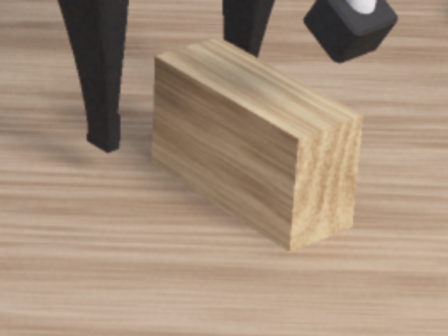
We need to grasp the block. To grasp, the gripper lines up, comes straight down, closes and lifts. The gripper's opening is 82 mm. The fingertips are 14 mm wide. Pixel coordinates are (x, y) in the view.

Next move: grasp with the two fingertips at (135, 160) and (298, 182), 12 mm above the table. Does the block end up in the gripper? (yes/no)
no
